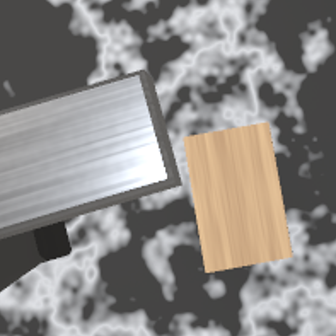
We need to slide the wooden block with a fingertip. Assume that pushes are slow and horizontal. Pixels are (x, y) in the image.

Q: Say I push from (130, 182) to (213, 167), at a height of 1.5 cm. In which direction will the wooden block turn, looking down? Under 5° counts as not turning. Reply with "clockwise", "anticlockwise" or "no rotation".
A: clockwise
